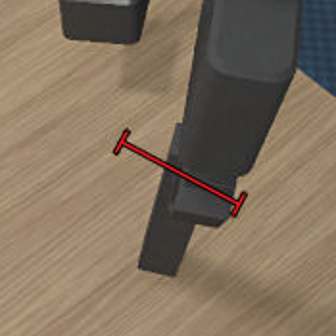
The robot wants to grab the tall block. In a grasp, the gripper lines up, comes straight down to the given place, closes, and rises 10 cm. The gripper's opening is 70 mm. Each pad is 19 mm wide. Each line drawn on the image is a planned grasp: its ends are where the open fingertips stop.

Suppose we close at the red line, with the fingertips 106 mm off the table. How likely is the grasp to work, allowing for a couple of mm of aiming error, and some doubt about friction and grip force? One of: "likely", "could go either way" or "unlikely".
likely
